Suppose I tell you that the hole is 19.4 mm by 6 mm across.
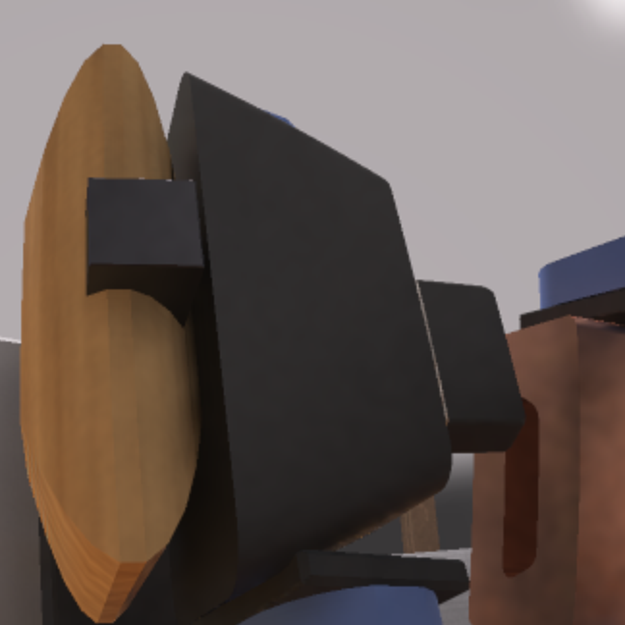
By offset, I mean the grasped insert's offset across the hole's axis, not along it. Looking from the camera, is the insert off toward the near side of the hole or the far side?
Near side

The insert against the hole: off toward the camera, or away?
toward the camera

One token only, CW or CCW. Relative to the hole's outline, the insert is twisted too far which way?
CCW

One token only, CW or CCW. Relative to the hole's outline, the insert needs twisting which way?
CW

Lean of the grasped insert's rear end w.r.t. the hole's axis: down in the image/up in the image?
Down

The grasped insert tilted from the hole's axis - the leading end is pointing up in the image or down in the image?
Up
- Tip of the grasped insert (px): (500, 360)
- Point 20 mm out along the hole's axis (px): (343, 482)
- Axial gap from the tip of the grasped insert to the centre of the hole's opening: 5.8 mm
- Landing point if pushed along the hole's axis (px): (547, 366)
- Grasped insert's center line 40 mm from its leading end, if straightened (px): (57, 330)
